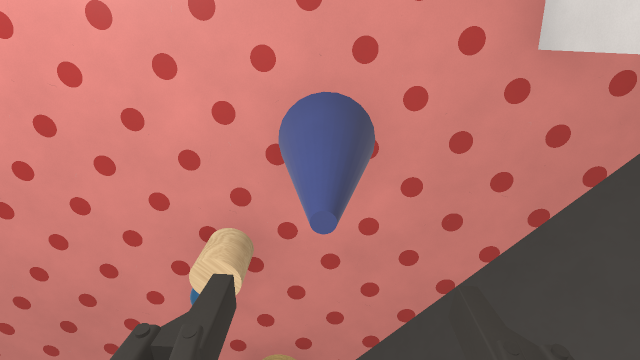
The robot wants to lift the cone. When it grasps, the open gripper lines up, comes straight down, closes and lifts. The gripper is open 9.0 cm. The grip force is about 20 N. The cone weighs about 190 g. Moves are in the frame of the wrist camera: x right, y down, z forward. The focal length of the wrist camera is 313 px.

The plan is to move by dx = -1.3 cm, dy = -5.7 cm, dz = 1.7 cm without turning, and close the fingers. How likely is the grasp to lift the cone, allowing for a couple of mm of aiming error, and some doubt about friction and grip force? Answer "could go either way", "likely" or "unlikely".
unlikely

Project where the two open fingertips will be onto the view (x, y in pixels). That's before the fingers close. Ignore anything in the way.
[218, 157] and [409, 166]

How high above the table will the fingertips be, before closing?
9.7 cm

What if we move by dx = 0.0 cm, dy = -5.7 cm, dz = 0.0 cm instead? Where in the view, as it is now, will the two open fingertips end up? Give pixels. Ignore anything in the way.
[235, 154] and [452, 163]

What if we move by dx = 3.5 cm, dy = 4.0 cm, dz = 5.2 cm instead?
[318, 329] and [474, 337]
